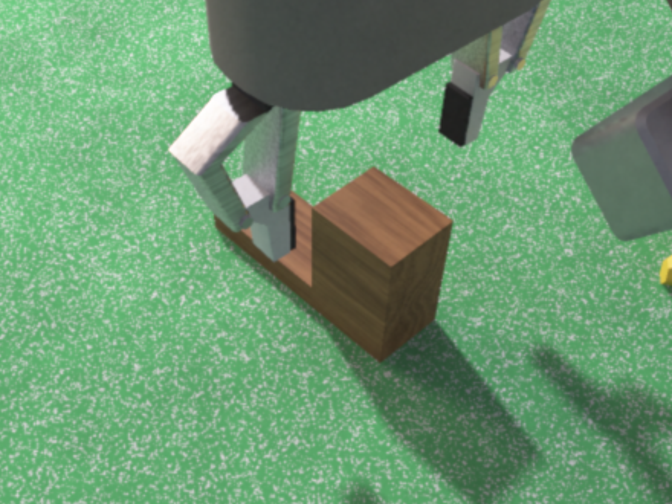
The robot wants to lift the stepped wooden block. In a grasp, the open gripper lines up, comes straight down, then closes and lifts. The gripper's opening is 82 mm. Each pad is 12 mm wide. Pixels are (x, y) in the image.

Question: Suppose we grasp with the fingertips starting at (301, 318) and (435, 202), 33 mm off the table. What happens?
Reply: It's held firmly, and lifts cleanly.
